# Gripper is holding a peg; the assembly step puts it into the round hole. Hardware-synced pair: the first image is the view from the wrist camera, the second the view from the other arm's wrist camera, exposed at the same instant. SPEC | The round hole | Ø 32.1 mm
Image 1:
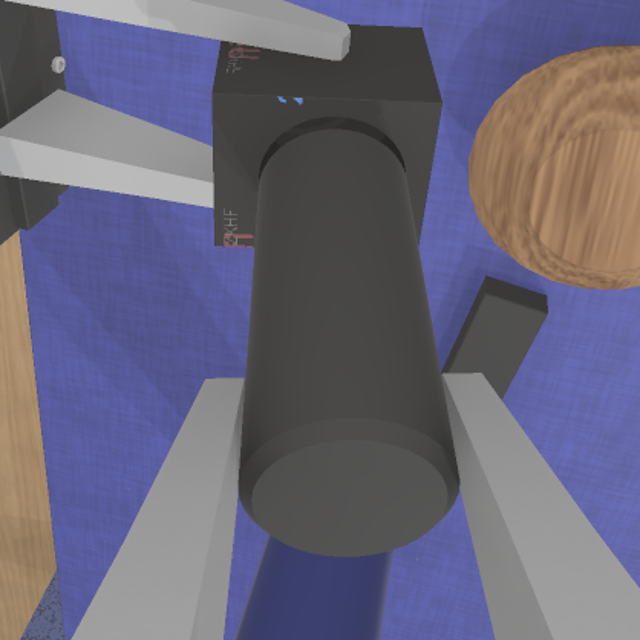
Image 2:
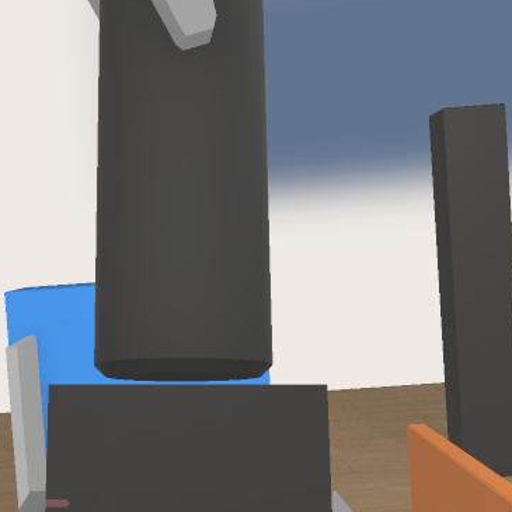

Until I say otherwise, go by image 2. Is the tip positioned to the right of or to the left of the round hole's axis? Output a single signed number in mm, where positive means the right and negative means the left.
0.0
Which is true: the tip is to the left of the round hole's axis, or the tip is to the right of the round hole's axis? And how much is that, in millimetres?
0.0 mm
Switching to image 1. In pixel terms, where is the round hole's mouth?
[332, 179]
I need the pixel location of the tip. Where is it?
[332, 187]
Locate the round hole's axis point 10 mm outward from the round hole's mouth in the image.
[333, 207]
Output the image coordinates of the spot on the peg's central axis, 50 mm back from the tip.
[341, 359]
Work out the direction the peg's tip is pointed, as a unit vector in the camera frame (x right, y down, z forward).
[-0.01, -0.59, 0.81]
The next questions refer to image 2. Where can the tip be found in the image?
[183, 376]
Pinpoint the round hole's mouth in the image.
[183, 392]
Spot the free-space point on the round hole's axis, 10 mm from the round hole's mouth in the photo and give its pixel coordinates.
[182, 336]
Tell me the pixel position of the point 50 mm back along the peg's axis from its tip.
[181, 114]
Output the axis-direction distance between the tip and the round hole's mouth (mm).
2.7 mm
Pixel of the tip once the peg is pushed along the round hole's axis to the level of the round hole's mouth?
[183, 392]
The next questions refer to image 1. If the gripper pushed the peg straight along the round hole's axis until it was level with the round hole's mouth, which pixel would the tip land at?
[332, 179]
